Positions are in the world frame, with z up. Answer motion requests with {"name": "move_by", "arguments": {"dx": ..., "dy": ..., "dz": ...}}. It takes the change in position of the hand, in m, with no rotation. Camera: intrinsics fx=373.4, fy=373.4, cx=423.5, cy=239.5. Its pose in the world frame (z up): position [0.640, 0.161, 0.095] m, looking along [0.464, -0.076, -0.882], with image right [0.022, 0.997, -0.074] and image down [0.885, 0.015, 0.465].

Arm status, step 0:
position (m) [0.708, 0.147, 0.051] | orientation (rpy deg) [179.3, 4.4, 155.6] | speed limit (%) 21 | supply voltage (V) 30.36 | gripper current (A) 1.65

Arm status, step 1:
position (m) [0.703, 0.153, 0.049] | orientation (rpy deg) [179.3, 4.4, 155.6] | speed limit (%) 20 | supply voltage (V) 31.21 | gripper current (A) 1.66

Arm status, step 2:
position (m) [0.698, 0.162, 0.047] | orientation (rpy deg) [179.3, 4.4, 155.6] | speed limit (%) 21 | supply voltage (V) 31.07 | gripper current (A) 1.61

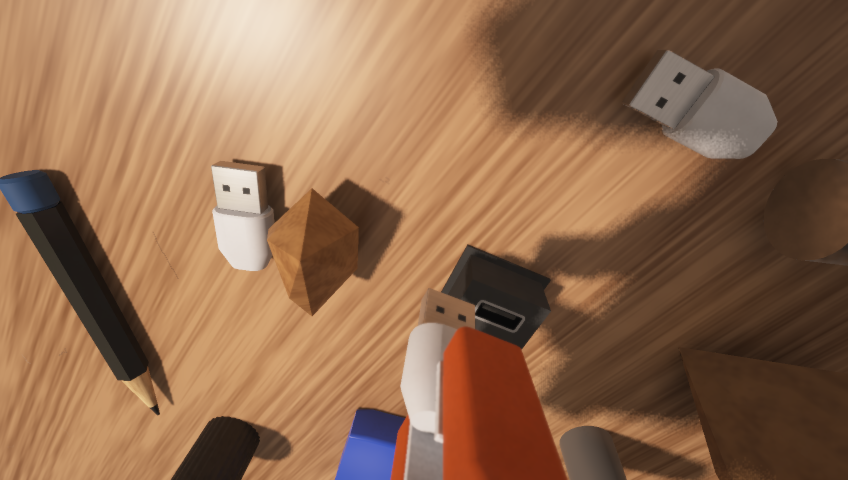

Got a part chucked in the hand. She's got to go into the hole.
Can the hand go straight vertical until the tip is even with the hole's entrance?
{"name": "move_by", "arguments": {"dx": 0.000, "dy": 0.000, "dz": -0.010}}

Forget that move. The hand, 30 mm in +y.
{"name": "move_by", "arguments": {"dx": 0.000, "dy": 0.030, "dz": 0.000}}
